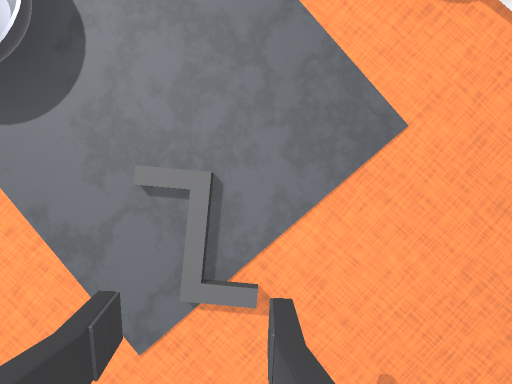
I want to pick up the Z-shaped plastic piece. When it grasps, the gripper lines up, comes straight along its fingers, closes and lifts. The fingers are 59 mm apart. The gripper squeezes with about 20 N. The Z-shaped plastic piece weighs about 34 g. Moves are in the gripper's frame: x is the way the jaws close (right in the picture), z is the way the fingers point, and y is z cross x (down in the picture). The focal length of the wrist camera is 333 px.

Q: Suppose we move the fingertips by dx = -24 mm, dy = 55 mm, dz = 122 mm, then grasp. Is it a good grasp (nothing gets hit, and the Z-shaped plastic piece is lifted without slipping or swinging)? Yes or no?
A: No

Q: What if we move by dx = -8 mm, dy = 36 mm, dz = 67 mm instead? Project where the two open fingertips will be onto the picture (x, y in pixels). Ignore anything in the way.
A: (156, 302) and (251, 306)

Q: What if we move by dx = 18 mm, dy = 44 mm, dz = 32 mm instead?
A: (186, 354) and (298, 359)

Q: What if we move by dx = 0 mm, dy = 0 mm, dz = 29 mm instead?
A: (146, 280) and (267, 285)

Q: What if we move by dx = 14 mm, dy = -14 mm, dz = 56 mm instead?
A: (186, 234) and (293, 238)

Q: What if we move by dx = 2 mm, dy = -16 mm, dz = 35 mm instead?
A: (152, 244) and (272, 249)

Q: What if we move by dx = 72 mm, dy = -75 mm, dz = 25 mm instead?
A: (306, 130) and (447, 135)
